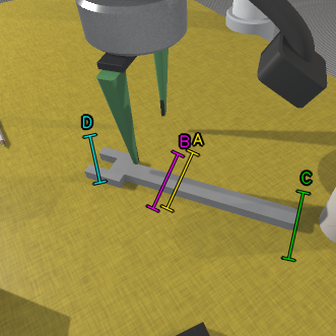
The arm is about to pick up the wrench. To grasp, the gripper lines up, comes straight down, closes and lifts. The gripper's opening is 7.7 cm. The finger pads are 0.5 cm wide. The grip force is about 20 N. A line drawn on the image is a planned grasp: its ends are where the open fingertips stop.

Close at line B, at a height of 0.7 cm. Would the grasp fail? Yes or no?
No
